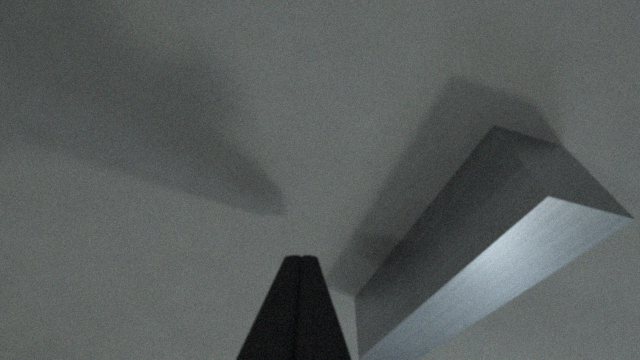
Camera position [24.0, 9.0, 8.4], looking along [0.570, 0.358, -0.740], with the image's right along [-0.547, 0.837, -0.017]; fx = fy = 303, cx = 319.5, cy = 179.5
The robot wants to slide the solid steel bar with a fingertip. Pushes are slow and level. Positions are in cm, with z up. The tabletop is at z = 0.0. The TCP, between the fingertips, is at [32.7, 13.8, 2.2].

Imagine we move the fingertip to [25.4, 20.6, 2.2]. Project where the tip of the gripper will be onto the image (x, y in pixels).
[607, 225]

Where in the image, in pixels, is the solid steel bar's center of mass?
[440, 273]

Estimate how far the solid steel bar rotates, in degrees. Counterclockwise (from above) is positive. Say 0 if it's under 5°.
-34

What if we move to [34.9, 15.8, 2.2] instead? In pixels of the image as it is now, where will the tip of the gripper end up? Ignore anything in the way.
[316, 301]

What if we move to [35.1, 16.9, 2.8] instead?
[334, 323]
